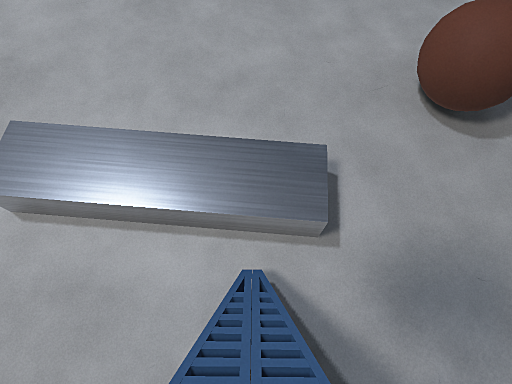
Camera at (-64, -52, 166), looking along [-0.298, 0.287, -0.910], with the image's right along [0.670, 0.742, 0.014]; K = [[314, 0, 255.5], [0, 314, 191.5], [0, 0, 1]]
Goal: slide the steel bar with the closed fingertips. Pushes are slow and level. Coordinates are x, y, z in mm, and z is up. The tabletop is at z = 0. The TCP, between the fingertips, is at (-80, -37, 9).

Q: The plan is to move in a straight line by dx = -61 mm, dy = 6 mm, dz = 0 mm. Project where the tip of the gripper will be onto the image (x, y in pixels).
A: (185, 192)

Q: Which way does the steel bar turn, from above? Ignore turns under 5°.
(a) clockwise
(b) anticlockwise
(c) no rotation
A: b
